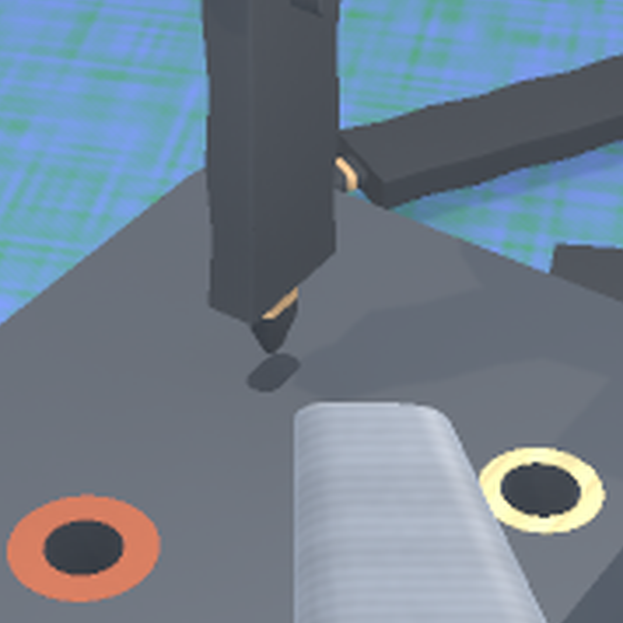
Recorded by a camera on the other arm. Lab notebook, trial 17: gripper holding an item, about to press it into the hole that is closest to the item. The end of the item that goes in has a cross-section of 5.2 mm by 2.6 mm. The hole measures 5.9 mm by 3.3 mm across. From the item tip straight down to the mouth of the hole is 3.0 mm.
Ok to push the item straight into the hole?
Yes. It's lined up and straight, so slide it straight in.
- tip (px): [273, 346]
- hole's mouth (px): [273, 372]
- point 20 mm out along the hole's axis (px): [273, 186]
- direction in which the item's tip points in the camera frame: [-0.03, 0.71, 0.70]
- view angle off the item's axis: 51°
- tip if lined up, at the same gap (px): [273, 346]
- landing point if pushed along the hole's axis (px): [273, 372]
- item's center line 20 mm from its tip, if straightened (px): [273, 156]
